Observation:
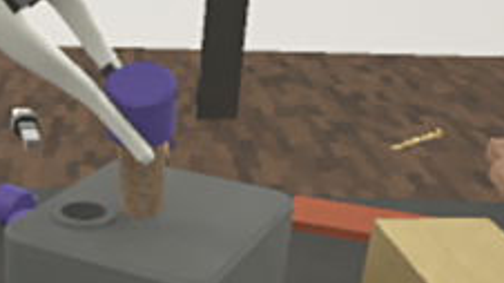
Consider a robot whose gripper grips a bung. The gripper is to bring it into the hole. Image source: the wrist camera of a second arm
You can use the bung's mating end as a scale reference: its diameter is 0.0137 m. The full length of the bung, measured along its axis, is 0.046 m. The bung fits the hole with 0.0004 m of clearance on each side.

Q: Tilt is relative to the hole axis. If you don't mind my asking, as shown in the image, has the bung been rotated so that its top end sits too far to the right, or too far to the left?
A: Its top end sits 4° too far to the left.
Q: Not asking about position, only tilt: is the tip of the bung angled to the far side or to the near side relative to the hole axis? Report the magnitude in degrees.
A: 21° to the far side
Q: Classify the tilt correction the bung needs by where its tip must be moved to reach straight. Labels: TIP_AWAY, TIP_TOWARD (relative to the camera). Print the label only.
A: TIP_TOWARD
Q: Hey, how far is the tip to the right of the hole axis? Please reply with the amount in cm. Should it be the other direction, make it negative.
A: 1.79
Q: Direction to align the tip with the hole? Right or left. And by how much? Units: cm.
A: 1.79 cm left
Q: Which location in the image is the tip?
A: (142, 204)
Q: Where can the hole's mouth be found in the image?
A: (83, 210)
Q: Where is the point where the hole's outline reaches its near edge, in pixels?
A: (82, 220)
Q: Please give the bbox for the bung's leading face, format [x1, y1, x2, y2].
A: [121, 190, 162, 218]
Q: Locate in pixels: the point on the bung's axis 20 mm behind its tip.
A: (141, 154)
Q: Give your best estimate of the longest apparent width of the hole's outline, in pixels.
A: 47
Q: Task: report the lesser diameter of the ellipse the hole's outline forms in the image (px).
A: 18
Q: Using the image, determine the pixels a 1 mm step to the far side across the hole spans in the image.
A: 1.3
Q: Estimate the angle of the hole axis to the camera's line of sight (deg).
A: 67
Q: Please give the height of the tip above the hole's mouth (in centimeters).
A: 0.25
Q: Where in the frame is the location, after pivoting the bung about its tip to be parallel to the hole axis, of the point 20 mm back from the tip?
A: (146, 142)
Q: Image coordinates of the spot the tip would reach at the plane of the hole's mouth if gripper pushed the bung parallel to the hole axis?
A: (141, 211)
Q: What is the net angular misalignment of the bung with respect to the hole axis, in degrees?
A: 21
